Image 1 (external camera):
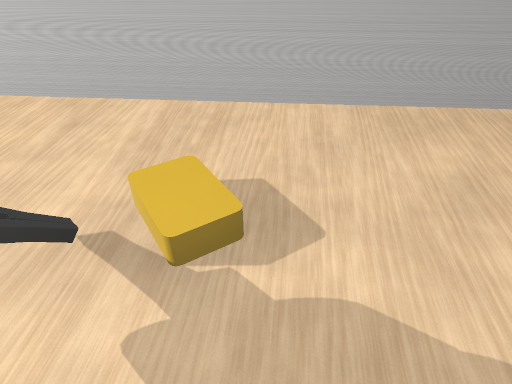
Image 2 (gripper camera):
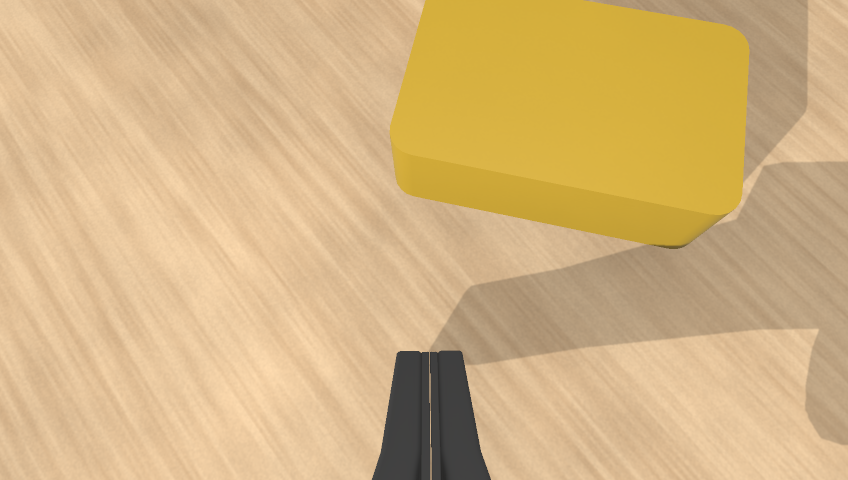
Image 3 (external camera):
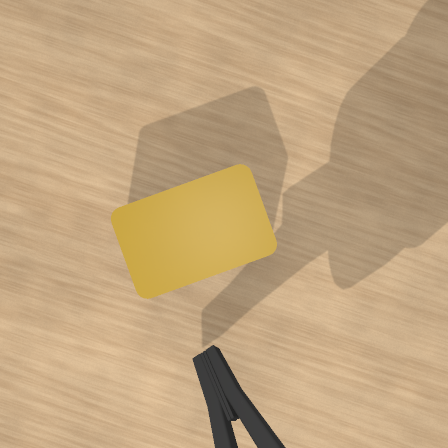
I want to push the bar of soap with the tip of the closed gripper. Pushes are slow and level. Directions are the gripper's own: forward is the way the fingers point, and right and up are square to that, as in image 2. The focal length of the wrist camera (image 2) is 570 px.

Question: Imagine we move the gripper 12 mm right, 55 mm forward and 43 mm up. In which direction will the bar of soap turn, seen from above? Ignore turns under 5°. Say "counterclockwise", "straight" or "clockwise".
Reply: clockwise
